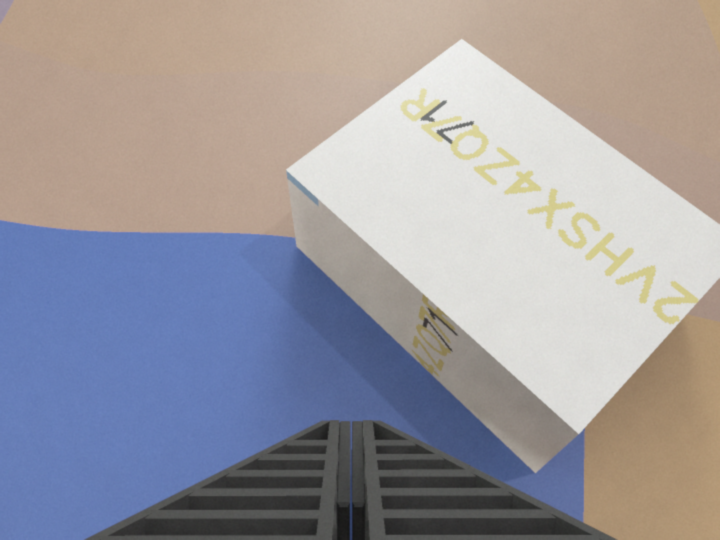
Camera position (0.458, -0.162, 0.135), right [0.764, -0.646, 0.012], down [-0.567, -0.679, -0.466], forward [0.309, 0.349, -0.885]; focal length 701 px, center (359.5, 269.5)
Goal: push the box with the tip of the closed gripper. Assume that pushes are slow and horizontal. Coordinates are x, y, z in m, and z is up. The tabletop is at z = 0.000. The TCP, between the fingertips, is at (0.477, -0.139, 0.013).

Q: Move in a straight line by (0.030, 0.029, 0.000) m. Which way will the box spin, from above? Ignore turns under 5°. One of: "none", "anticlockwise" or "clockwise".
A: clockwise

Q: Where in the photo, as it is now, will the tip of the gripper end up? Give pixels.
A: (372, 242)

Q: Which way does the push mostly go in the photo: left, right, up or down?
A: up

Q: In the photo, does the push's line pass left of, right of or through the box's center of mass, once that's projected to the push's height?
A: Left of it
